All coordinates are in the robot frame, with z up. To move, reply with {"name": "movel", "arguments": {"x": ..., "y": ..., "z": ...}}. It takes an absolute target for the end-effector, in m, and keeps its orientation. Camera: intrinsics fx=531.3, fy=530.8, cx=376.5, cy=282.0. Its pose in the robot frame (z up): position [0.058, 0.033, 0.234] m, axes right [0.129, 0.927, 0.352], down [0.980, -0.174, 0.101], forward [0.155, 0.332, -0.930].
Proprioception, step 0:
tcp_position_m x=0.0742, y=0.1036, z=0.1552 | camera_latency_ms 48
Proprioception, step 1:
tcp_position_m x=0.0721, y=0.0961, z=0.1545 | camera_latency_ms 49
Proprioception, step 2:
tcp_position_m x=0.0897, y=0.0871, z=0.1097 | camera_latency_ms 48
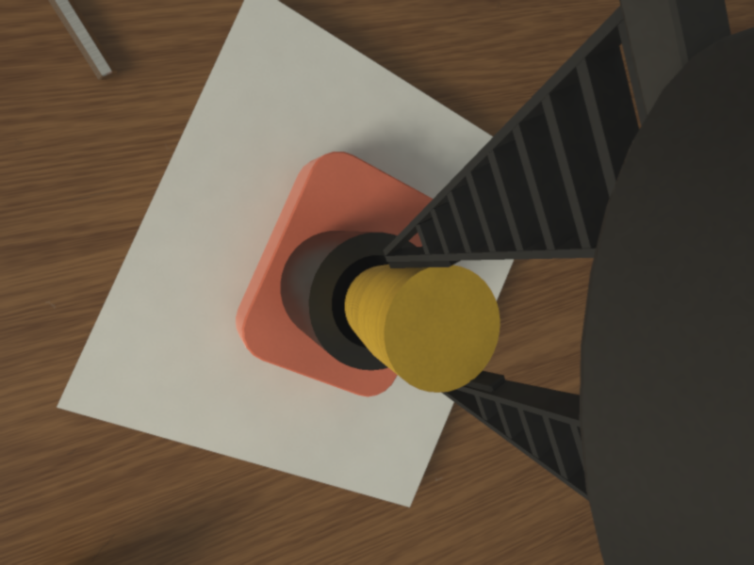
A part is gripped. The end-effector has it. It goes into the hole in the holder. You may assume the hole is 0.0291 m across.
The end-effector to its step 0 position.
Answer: {"name": "movel", "arguments": {"x": 0.0742, "y": 0.1036, "z": 0.1552}}

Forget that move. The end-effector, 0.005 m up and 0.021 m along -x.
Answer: {"name": "movel", "arguments": {"x": 0.0687, "y": 0.0871, "z": 0.1147}}

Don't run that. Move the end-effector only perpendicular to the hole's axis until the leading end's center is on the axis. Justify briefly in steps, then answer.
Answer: Now at x=0.0897, y=0.0871, z=0.1097
Move by x=0.0000, y=0.0001, z=0.0000
x: 0.0897 + 0.0000 = 0.0897
y: 0.0871 + 0.0001 = 0.0872
z: 0.1097 + 0.0000 = 0.1097
Final answer: {"name": "movel", "arguments": {"x": 0.0897, "y": 0.0872, "z": 0.1097}}
